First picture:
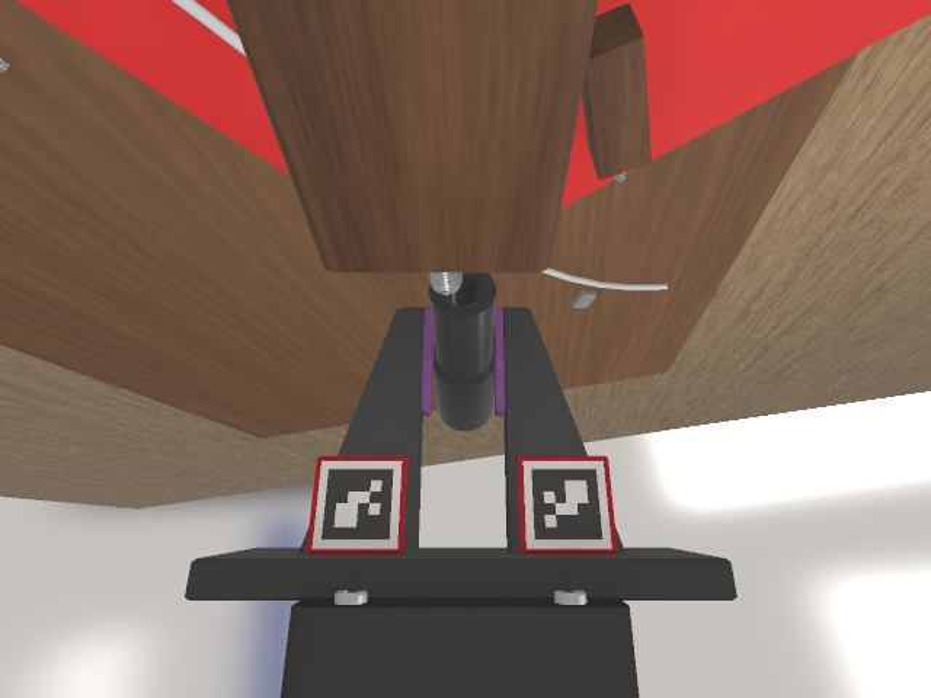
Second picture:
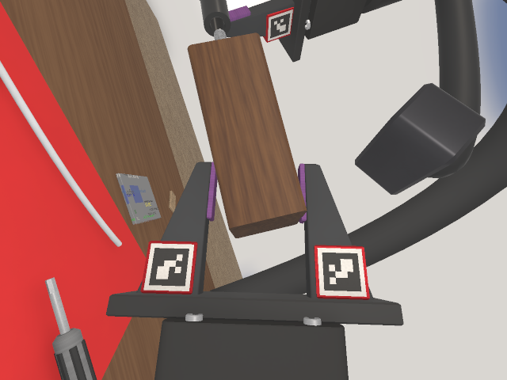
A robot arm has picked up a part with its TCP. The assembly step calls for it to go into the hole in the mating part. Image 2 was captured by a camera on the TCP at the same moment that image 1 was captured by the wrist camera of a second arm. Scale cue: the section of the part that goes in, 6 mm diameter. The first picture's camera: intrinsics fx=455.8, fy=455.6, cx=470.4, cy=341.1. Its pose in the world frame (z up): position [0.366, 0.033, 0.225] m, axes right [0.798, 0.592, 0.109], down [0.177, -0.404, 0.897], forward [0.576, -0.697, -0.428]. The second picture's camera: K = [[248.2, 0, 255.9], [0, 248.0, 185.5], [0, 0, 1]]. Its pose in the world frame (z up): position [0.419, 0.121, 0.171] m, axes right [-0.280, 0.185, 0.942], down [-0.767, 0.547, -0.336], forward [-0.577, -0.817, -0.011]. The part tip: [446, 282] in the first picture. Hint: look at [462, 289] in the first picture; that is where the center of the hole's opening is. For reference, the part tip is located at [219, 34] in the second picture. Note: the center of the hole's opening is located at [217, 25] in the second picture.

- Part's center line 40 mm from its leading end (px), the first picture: [431, 67]
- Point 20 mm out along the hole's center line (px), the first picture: [461, 207]
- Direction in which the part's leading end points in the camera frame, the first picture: [0.00, 0.51, 0.86]
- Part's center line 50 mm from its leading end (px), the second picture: [240, 117]
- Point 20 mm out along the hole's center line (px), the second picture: [222, 56]
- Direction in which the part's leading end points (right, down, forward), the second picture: [-0.23, -0.92, 0.32]
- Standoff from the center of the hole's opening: 2.3 mm
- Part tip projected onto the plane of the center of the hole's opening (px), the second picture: [218, 30]
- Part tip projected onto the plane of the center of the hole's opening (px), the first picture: [446, 290]
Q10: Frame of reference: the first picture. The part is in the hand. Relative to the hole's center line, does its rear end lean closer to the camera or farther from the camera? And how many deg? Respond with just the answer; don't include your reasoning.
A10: Closer, 3°
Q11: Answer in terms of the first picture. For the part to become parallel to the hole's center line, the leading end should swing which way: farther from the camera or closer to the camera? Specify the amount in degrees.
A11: Closer, 3°
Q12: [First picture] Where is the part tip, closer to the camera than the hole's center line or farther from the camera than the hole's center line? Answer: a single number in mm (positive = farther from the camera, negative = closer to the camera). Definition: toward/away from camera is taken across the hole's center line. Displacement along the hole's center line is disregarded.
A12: 0.0
